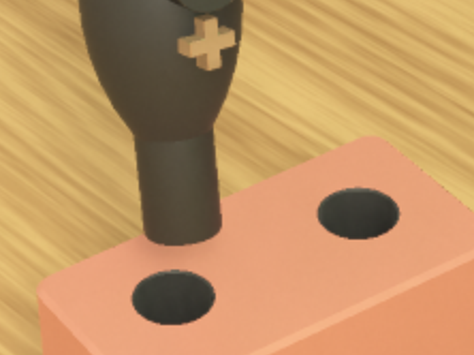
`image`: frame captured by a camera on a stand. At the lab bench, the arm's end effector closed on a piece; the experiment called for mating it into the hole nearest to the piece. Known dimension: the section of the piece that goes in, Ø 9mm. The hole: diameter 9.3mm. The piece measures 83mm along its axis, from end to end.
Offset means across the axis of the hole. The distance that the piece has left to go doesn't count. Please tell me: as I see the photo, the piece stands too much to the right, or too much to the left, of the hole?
Too much to the right
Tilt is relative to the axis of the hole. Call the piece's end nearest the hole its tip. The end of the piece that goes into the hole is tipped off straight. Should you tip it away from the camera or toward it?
away
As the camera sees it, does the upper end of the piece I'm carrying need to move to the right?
Yes
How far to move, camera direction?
1 mm toward the camera.
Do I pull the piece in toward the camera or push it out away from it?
Pull it in toward the camera, 1 mm.
